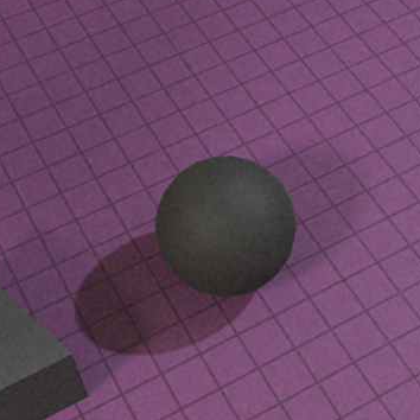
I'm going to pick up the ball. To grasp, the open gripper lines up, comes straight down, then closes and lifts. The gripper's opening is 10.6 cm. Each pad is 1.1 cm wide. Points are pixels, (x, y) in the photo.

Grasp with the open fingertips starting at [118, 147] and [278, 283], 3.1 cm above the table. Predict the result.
It's held firmly, and lifts cleanly.
